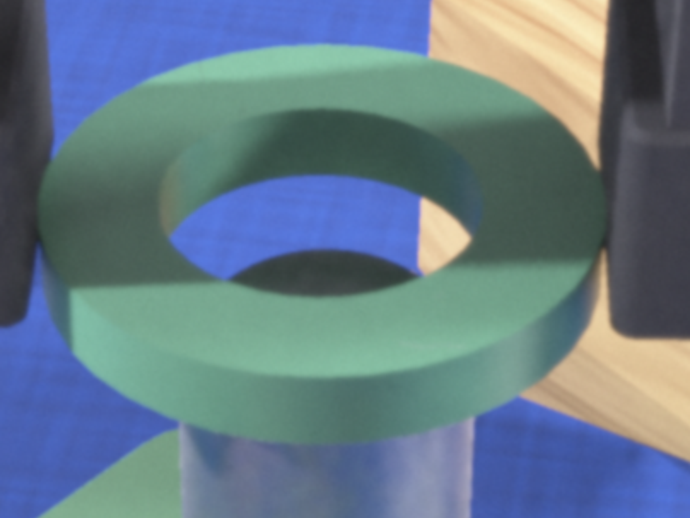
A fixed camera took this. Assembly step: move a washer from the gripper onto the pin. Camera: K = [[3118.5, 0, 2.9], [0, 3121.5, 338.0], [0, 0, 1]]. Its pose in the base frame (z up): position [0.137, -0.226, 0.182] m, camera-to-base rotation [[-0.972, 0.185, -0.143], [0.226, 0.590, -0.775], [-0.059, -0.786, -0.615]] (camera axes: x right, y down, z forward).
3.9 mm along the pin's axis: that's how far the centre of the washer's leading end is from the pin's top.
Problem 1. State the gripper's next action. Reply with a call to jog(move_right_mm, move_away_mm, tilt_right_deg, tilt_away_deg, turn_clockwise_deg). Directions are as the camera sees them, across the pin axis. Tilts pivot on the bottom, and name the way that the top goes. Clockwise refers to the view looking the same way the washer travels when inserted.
jog(0.4, -0.2, 0, 0, 0)
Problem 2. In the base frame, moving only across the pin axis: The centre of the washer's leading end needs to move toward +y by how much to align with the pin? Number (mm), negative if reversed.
0
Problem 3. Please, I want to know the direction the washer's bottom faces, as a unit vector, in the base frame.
[0.00, 0.00, -1.00]
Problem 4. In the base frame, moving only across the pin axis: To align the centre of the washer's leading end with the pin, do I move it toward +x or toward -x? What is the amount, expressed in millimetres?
0 mm
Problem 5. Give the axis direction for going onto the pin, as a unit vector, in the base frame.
[0.00, 0.00, -1.00]
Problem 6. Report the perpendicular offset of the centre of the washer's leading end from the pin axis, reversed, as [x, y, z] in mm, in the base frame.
[-0.4, 0.3, 0.0]
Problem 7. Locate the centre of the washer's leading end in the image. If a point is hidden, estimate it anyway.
x=319, y=268
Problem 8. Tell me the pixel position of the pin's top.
x=326, y=319
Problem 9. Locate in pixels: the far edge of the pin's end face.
x=326, y=248
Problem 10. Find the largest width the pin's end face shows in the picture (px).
238
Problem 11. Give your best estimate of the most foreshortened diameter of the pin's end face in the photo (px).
145
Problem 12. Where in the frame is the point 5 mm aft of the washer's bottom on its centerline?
x=319, y=203
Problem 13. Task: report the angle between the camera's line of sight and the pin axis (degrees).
52
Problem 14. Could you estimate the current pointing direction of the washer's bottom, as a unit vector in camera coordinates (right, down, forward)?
[0.06, 0.78, 0.62]
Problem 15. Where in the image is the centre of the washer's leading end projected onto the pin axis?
x=326, y=269
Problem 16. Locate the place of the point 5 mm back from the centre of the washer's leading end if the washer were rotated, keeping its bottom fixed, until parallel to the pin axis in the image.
x=319, y=203
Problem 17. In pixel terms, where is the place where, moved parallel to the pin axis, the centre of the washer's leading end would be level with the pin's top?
x=319, y=317
